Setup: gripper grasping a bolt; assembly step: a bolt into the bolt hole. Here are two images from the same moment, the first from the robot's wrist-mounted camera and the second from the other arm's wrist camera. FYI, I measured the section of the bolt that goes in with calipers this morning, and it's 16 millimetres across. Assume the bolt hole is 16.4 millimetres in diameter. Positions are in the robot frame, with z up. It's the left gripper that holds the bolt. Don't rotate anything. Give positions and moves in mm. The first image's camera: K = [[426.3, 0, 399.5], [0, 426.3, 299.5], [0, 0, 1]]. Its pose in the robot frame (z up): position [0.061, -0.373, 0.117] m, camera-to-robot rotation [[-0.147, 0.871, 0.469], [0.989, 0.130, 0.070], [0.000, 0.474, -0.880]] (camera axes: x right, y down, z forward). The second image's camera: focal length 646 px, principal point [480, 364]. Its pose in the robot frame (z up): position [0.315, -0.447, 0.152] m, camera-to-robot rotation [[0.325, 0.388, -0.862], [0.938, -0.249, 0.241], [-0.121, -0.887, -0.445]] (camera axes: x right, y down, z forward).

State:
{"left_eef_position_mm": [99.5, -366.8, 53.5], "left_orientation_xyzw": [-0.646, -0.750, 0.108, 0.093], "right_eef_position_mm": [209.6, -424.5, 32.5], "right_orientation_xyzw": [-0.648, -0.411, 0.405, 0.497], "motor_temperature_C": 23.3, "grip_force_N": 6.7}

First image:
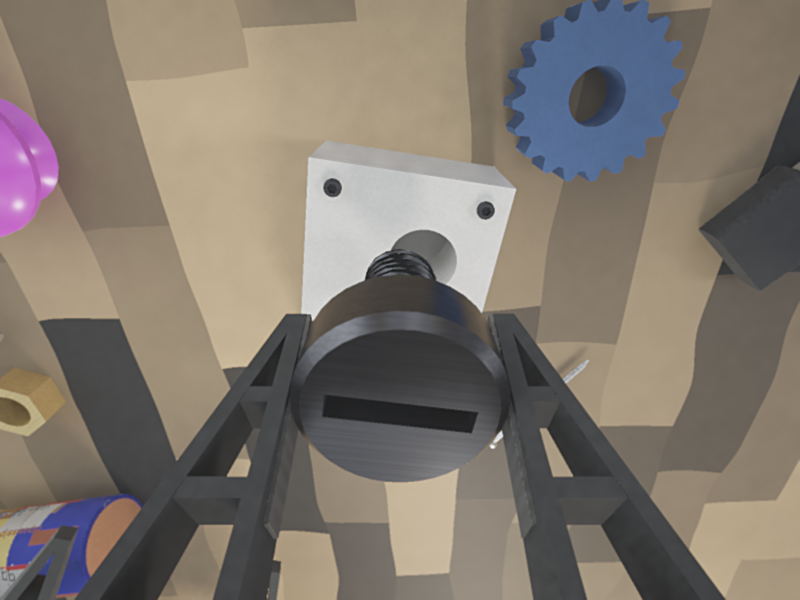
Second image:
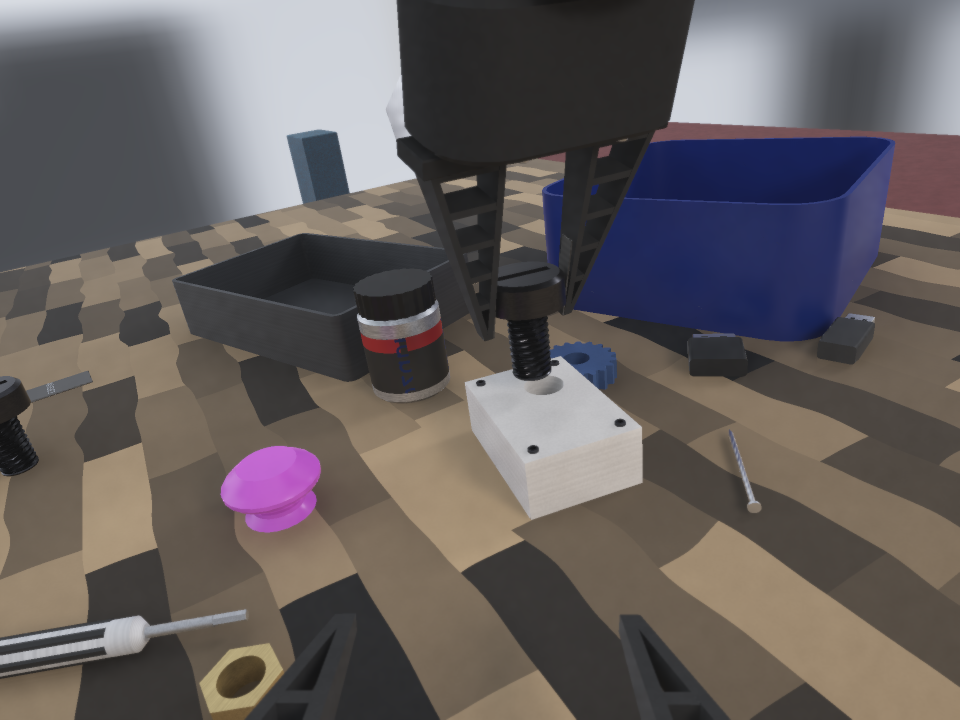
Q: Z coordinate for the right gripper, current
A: 32.5

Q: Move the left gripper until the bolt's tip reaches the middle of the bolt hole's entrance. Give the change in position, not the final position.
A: [-1.8, 5.1, -8.1]

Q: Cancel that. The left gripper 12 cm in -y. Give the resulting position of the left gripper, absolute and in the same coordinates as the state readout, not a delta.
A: [99.5, -486.8, 53.5]
